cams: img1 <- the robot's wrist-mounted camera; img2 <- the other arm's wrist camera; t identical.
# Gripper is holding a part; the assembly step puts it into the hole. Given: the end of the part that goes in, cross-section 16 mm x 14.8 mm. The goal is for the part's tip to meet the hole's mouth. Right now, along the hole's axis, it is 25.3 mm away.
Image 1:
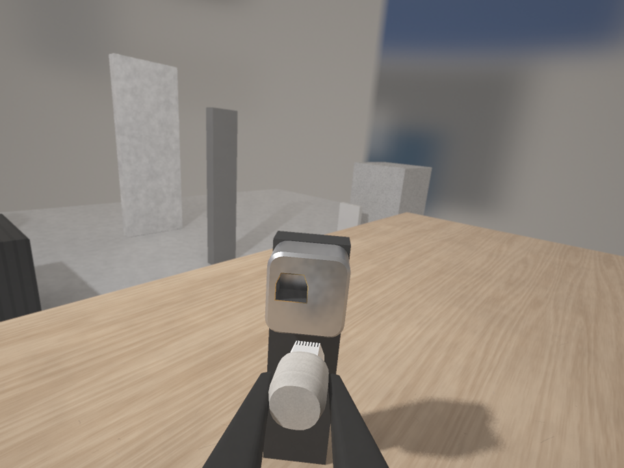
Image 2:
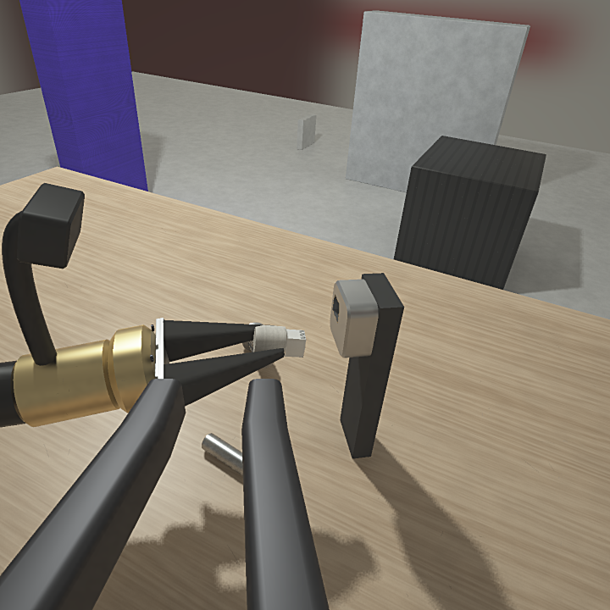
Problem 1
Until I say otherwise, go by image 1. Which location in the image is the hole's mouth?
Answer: [291, 288]
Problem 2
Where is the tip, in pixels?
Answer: [307, 356]
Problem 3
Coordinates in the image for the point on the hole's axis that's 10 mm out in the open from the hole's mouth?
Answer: [289, 296]
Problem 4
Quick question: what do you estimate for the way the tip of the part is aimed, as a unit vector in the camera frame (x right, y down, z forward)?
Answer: [0.12, -0.16, 0.98]
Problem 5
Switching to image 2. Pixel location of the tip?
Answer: [303, 342]
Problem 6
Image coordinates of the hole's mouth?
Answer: [336, 307]
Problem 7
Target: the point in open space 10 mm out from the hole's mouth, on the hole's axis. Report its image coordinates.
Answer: [322, 308]
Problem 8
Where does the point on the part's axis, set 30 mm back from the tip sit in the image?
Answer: [263, 340]
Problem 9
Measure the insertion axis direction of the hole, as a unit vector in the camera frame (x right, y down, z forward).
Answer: [0.98, -0.06, 0.18]
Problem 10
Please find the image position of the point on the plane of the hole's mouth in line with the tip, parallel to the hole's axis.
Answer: [336, 340]
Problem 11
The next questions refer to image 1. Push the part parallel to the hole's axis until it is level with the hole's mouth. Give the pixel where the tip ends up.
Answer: [310, 327]
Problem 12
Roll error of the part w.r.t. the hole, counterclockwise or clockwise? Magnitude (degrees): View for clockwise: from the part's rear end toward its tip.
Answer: Counterclockwise, 2 degrees
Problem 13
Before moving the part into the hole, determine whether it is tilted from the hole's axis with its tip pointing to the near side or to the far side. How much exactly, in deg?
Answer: Far side, 6 degrees
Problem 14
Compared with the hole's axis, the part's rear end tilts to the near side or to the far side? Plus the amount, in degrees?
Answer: Near side, 6 degrees
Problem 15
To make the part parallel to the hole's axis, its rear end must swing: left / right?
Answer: Right
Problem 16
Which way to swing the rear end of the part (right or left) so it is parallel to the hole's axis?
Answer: Right
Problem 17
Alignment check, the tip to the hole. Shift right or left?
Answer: Left
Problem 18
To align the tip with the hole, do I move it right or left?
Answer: Left
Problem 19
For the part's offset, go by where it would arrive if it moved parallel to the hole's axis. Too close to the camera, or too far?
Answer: Too far.
